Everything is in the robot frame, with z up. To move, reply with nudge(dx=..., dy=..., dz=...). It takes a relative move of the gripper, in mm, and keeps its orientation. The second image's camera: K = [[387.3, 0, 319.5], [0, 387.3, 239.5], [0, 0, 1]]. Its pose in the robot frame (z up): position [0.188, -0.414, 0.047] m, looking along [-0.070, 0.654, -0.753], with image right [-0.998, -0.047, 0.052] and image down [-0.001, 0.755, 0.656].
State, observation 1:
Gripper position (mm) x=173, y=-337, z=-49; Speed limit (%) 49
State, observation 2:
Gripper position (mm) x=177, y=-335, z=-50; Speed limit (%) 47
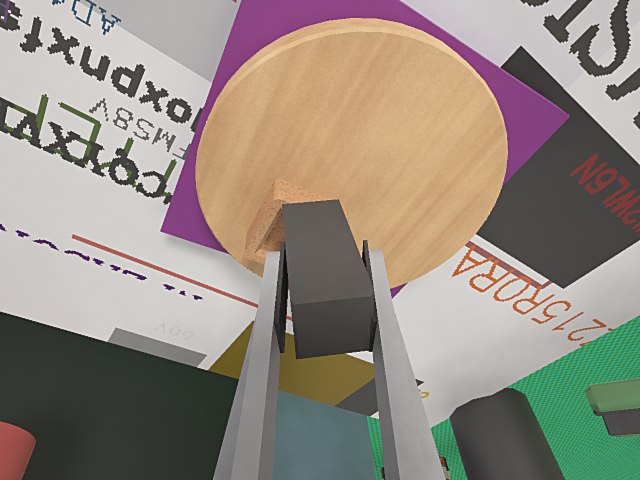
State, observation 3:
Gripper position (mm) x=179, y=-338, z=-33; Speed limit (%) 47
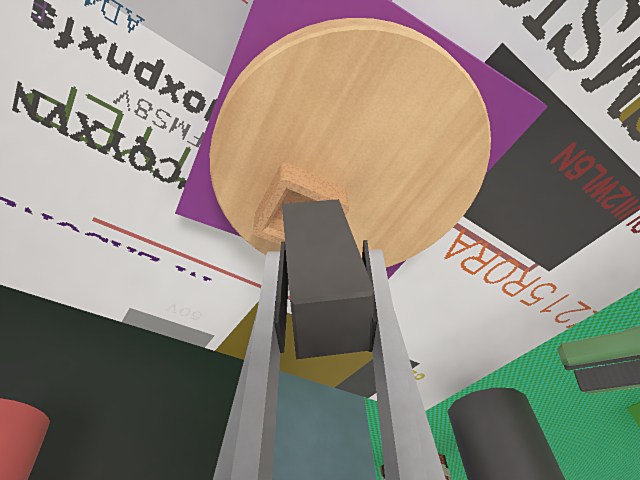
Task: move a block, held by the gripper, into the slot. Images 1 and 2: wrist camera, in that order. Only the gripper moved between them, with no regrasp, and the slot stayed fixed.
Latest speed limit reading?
47%
